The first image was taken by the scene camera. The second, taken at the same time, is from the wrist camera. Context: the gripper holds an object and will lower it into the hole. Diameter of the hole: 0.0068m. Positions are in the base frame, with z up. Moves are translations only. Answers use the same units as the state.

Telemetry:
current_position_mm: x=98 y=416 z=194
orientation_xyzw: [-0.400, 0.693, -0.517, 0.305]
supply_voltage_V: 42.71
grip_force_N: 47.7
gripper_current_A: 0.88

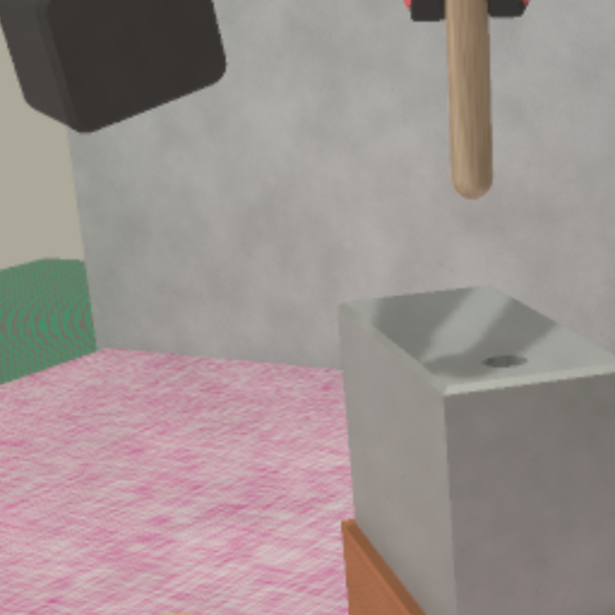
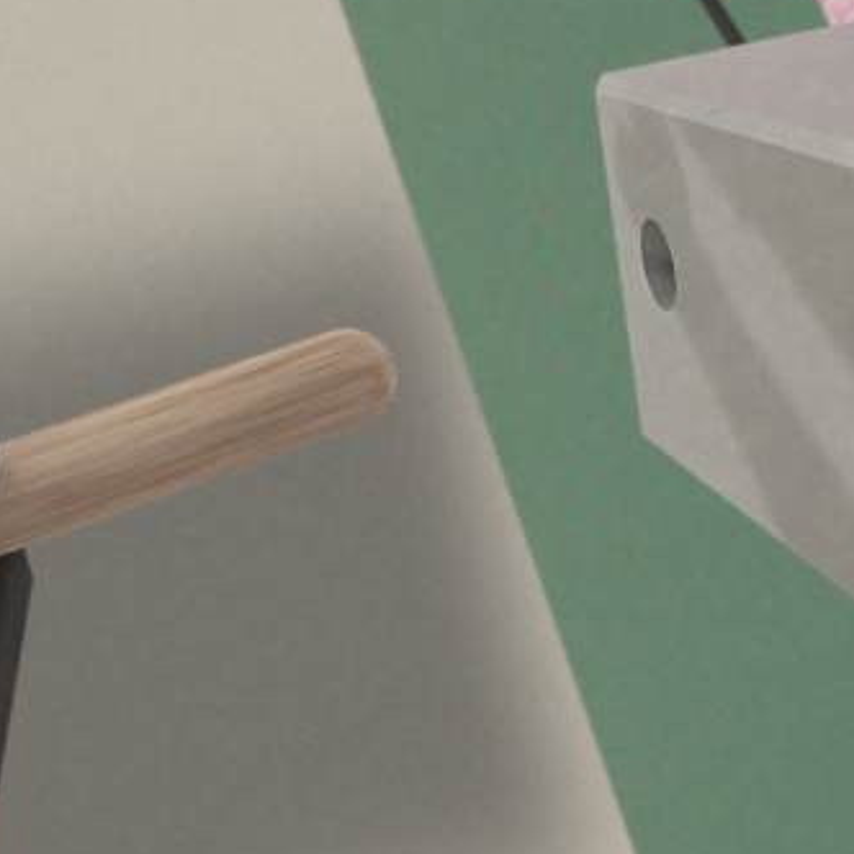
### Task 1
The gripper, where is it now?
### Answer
x=98 y=416 z=194
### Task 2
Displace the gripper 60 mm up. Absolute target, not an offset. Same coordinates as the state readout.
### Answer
x=98 y=416 z=254
